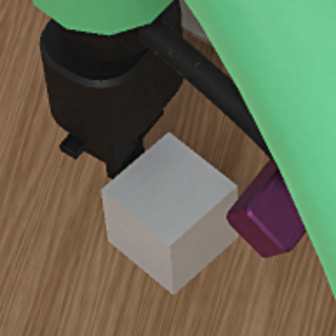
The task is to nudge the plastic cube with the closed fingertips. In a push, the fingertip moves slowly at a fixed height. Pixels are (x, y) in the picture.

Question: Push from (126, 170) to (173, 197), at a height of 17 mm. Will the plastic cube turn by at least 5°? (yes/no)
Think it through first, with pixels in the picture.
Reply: In the picture, it goes mostly right.
The center of mass is at (171, 214). Projected to the push's height, it's at (171, 222).
The push's line passes above the center of mass.
Pushing right, above the center of mass, turns it clockwise.
Answer: yes
